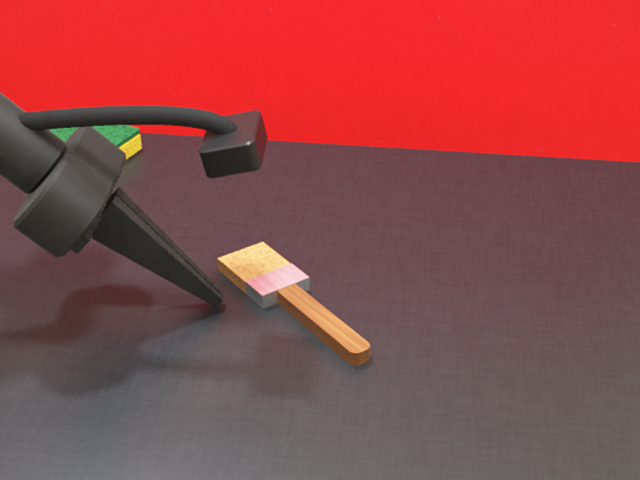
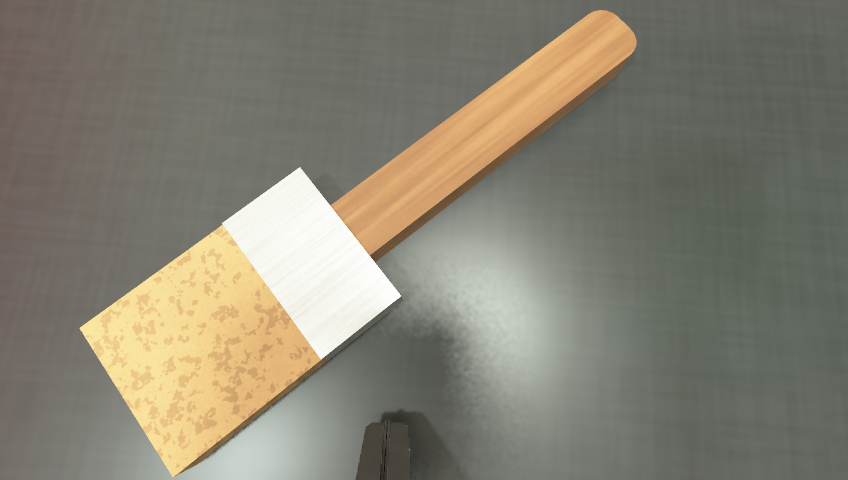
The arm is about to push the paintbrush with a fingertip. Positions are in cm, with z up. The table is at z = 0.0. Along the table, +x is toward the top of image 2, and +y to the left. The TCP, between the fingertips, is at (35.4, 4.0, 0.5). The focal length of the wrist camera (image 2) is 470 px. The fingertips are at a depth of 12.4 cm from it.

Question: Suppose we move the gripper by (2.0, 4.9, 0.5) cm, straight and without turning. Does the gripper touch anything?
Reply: Yes
